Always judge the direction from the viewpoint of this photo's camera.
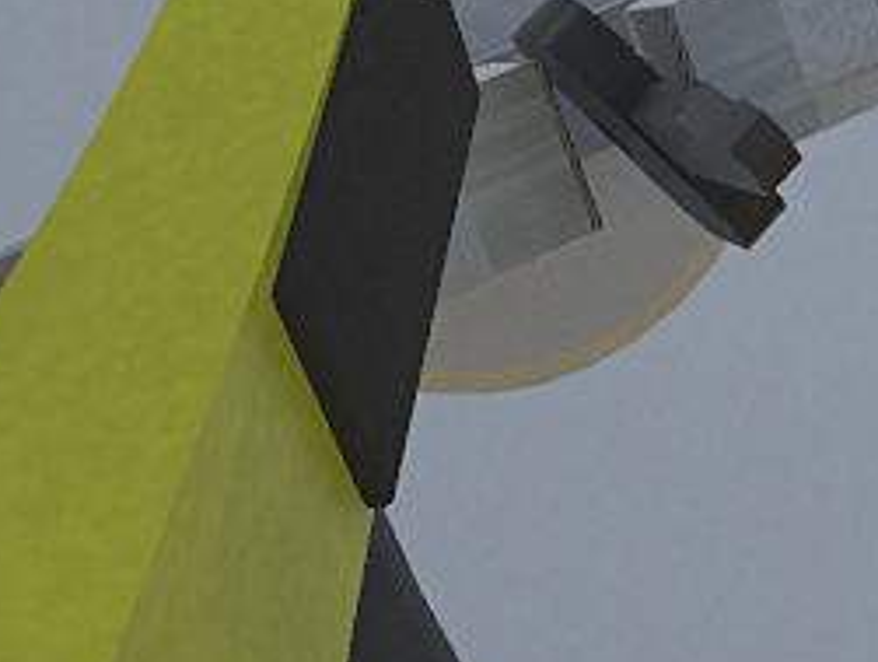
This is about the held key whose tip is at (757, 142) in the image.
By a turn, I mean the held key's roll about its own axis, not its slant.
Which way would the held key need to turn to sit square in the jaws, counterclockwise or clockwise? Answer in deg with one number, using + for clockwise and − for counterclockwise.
+25
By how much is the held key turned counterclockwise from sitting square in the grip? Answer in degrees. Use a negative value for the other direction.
+25
